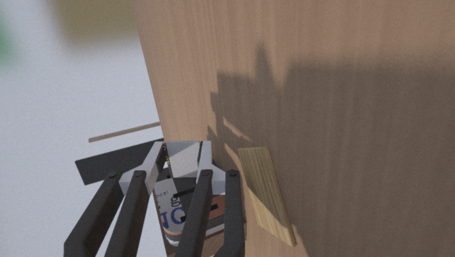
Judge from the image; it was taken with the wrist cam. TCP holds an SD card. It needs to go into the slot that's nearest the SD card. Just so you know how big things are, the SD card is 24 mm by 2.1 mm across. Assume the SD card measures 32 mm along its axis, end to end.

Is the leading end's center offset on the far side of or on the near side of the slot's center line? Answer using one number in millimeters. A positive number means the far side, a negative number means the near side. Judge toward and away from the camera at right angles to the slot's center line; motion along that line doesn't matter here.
7
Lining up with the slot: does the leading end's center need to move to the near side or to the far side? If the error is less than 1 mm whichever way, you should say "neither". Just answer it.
near side
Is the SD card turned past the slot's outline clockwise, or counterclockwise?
clockwise
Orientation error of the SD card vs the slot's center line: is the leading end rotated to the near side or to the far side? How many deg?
0.0°
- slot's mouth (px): (190, 190)
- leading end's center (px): (187, 176)
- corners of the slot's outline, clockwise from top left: (172, 194), (206, 182), (208, 186), (173, 198)
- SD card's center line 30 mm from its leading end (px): (181, 143)
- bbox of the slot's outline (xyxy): [172, 182, 208, 198]
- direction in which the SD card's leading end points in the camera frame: [0.03, 0.83, 0.56]
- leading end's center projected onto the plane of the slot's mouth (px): (188, 184)
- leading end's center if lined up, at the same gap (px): (189, 182)
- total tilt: 0.0°
